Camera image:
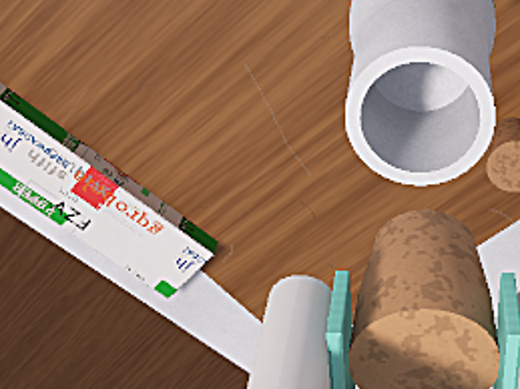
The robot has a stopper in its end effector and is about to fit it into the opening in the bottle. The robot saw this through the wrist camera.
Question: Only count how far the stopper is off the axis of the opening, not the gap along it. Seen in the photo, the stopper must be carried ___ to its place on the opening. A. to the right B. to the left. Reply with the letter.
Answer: B
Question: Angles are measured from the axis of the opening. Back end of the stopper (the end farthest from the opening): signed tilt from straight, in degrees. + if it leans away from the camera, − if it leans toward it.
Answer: 5°
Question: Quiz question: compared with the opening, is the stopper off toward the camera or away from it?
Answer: Away from it
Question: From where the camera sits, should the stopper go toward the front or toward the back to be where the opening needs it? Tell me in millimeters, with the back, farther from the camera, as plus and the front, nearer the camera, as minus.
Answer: -13.8 mm
